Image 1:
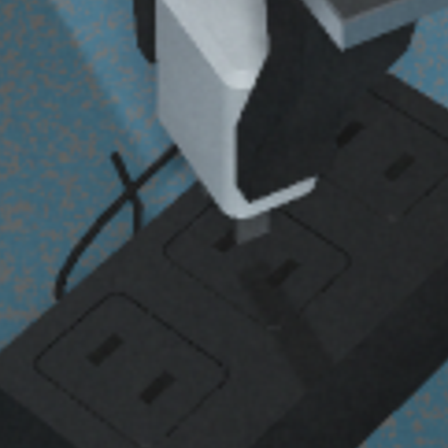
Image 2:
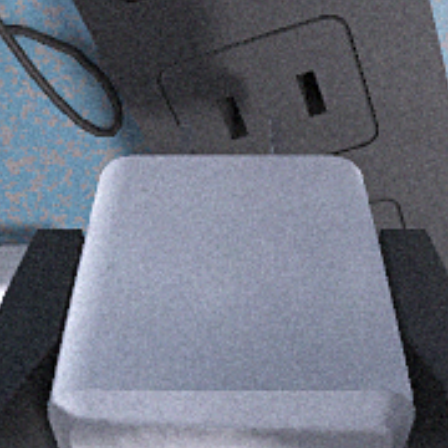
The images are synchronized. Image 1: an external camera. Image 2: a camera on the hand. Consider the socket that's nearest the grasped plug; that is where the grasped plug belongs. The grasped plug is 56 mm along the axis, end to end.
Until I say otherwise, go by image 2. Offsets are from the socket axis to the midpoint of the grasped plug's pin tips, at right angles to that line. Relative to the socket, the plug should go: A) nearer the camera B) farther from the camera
A
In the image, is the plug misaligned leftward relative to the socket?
Yes
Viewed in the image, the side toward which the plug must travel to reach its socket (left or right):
Right
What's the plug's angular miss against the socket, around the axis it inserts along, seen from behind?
20 degrees clockwise
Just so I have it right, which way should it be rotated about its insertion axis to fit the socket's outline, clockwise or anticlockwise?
Anticlockwise
